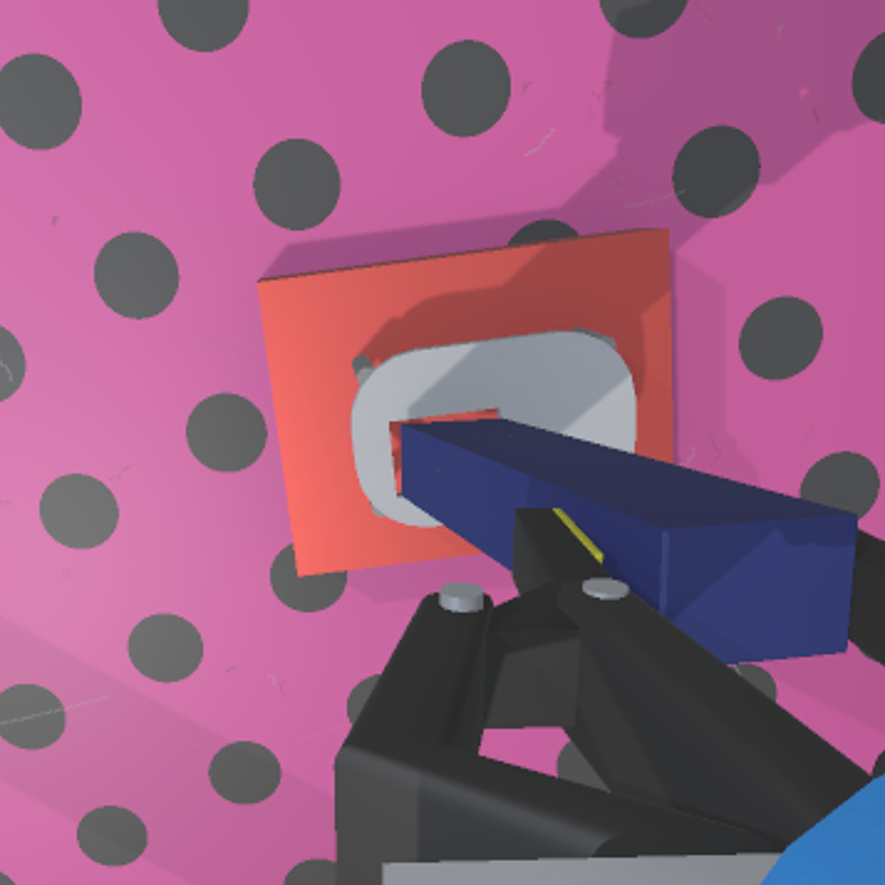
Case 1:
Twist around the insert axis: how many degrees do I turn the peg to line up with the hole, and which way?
6°, counterclockwise
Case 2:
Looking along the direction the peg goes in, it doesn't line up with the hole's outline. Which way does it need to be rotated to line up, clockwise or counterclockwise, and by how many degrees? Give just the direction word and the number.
counterclockwise 6
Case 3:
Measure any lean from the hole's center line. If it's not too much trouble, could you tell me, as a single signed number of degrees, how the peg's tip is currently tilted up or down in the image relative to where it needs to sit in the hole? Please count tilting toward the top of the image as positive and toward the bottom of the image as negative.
-5°
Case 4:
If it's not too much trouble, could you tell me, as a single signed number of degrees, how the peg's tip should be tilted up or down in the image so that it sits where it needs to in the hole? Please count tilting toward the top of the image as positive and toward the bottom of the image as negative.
+5°
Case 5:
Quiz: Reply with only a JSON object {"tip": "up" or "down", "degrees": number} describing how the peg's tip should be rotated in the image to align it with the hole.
{"tip": "up", "degrees": 5}
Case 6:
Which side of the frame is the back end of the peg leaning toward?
Right
